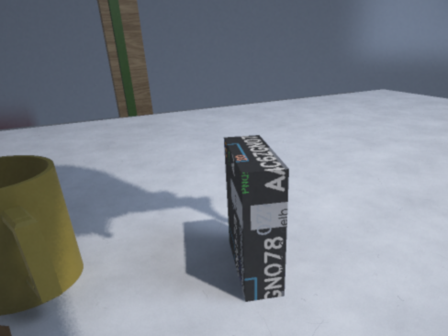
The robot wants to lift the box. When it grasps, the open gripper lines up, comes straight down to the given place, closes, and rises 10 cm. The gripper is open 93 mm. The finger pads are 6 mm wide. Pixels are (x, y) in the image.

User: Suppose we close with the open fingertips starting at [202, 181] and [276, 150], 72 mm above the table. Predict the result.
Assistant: It slips out as the fingers close.
